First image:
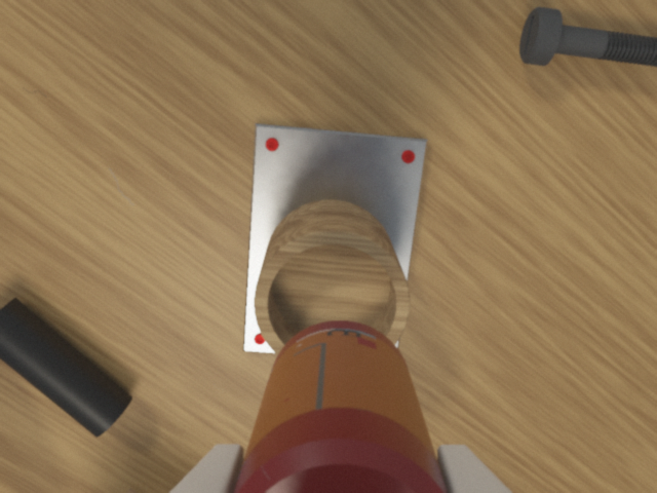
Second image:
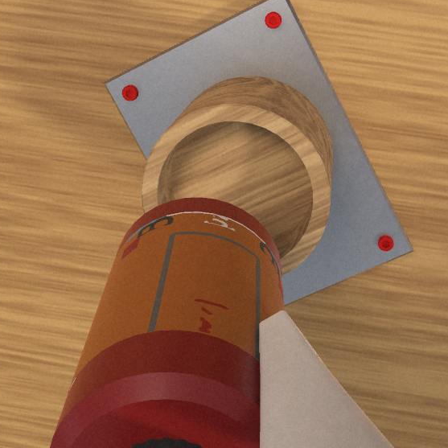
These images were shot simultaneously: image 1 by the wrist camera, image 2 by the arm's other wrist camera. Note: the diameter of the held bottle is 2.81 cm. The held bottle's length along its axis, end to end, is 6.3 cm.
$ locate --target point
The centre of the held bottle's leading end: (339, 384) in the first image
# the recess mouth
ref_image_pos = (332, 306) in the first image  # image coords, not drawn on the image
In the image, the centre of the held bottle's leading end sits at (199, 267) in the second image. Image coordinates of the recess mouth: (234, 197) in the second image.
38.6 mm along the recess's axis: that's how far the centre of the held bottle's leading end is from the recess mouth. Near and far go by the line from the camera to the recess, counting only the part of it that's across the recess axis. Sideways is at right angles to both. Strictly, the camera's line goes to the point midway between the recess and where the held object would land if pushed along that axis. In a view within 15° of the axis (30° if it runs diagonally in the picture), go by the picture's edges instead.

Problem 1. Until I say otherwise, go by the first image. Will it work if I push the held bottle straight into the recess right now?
No. Tilt the held bottle's tail end 8° away from the viewer, pivoting on its leading end. Then push it straight in.
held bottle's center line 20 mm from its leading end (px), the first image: (340, 432)
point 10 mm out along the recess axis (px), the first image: (332, 322)
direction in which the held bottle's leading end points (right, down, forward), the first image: [0.02, -0.17, 0.99]
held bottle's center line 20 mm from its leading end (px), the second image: (190, 333)
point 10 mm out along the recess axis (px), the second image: (228, 213)
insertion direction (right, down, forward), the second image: [0.10, -0.24, 0.96]
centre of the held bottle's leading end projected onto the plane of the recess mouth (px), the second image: (229, 197)
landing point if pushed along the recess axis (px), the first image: (334, 308)
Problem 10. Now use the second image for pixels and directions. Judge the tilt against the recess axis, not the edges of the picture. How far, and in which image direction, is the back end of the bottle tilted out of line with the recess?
7° to the right
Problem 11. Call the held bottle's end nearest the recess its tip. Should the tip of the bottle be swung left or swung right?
It should be swung right.
